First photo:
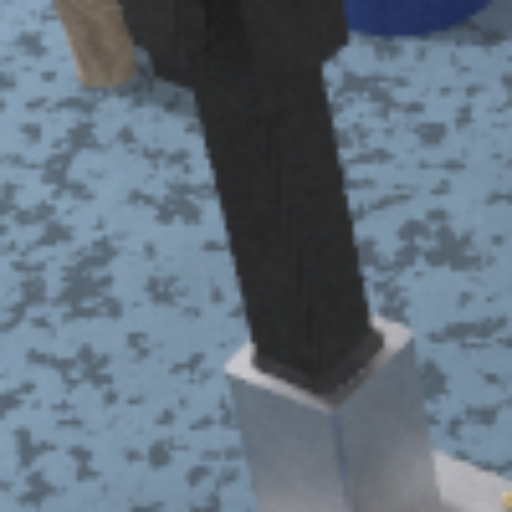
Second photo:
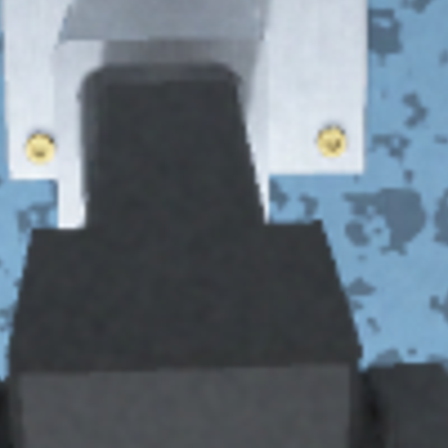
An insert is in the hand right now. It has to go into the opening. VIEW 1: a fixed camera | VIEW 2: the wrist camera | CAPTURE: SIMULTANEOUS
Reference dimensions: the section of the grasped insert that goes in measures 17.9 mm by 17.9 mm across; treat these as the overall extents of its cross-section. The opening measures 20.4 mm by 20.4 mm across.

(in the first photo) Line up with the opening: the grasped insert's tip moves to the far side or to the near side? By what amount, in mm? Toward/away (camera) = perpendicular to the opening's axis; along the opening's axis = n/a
far side, 1 mm
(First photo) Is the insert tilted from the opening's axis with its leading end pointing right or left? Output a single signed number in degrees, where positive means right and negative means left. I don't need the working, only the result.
0.5
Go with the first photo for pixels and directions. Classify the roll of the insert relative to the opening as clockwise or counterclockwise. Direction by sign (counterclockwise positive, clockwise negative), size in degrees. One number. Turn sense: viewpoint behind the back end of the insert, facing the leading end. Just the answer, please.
0.0
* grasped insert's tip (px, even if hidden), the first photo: (314, 341)
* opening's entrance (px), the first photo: (319, 350)
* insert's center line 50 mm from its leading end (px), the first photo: (270, 138)
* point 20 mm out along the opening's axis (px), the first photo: (303, 271)
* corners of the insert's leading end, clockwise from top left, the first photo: (256, 353), (307, 305), (372, 330), (322, 379)
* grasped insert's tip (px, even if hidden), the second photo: (169, 147)
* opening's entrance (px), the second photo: (161, 143)
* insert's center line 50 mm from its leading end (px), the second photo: (176, 286)
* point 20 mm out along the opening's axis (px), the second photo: (161, 189)
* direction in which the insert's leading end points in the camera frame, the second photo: [-0.12, -0.40, 0.91]
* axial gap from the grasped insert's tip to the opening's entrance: 3 mm
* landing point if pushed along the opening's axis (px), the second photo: (169, 141)
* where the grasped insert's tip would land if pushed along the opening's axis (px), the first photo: (316, 353)
